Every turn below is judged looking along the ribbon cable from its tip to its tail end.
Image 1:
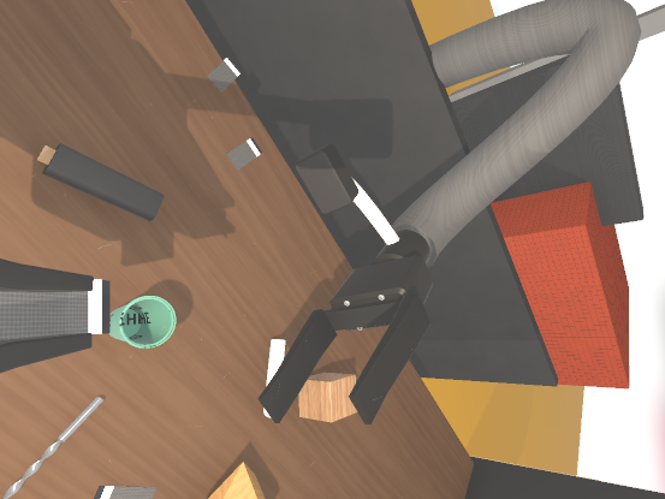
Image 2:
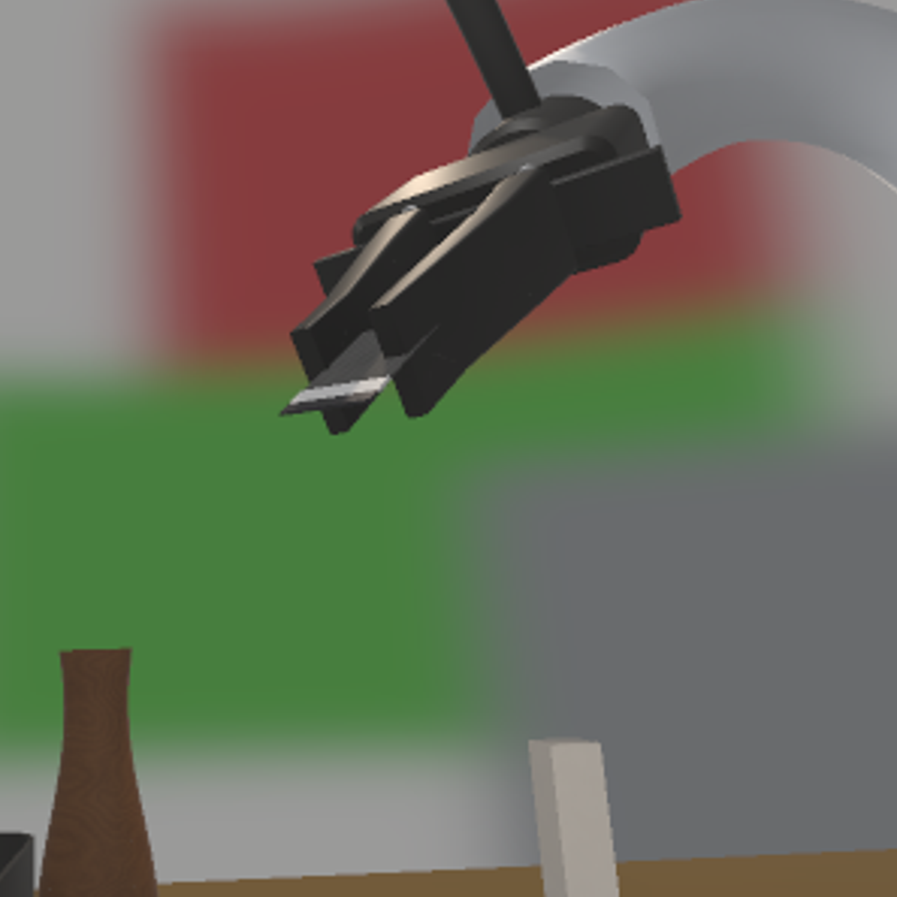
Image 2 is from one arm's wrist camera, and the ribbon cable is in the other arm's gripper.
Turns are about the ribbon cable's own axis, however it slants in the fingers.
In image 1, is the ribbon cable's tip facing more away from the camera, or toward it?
Away

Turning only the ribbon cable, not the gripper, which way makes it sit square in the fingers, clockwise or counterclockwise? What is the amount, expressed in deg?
Counterclockwise, 3°

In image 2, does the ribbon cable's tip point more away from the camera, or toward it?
Toward
